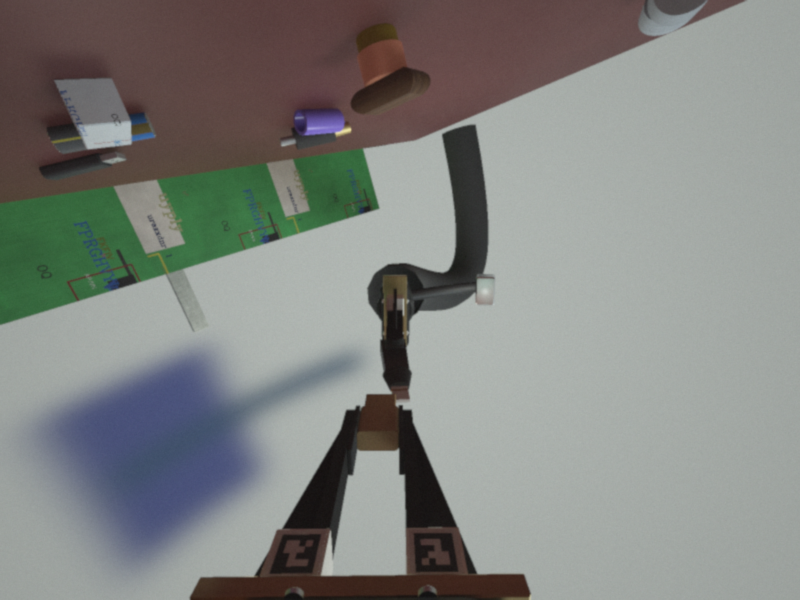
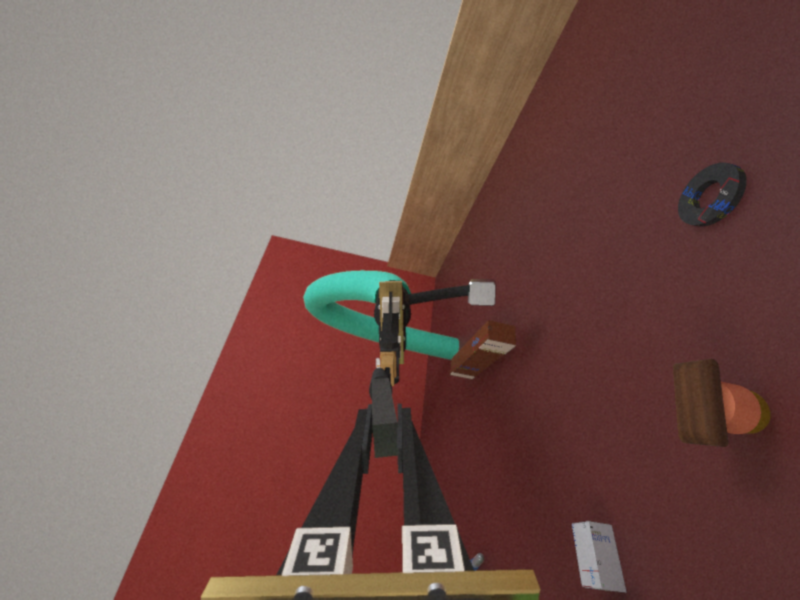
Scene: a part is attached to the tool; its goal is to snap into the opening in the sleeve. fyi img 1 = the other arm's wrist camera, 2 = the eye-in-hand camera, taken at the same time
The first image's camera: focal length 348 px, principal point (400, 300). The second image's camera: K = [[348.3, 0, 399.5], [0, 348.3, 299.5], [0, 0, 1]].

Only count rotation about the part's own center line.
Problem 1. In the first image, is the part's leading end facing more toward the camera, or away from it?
Toward

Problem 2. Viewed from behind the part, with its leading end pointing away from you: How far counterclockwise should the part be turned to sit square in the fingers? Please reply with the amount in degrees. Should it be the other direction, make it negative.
-0.3

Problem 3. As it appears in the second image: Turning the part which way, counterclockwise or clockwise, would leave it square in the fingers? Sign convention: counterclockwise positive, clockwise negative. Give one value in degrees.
-0.3
